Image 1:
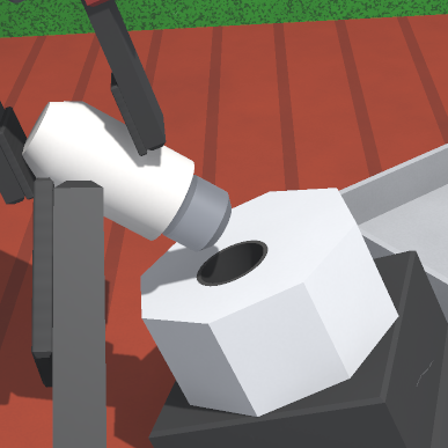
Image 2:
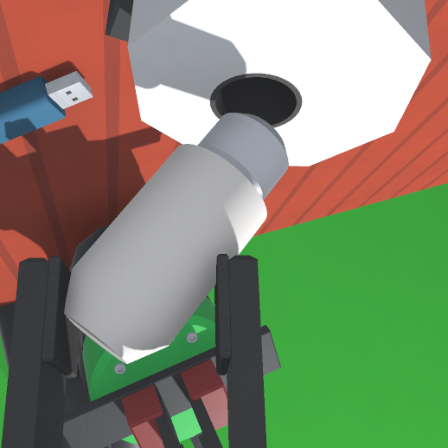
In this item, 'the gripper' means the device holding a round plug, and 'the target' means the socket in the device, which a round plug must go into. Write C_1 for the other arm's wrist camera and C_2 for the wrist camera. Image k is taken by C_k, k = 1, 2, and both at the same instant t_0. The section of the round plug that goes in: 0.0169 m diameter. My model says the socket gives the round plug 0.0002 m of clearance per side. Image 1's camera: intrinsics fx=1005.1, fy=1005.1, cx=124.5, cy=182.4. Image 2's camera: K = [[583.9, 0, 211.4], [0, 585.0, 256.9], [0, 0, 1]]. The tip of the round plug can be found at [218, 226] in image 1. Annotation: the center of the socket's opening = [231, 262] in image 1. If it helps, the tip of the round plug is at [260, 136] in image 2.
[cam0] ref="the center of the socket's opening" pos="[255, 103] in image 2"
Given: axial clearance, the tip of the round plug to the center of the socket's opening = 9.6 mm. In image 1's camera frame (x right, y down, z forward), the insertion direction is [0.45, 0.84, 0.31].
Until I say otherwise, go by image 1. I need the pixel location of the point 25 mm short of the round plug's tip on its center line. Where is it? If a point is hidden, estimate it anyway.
[132, 179]

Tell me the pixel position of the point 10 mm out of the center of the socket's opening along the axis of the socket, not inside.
[215, 230]

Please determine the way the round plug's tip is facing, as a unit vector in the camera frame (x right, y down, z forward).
[0.87, 0.46, 0.19]

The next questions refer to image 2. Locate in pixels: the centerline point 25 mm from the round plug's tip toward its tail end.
[186, 227]

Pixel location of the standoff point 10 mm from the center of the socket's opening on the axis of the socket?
[254, 144]

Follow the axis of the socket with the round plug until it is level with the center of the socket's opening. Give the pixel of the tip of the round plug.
[261, 97]

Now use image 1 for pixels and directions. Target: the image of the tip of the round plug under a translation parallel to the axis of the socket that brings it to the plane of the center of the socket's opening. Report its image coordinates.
[234, 257]

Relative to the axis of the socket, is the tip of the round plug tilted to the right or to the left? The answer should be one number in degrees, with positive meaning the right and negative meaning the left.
33.5

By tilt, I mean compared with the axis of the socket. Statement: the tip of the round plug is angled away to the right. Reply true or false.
true

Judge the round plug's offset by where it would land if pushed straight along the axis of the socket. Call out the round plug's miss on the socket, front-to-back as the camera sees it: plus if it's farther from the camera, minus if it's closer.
+2.2 mm

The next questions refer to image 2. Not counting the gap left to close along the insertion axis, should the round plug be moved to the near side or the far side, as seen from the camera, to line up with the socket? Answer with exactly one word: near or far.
far
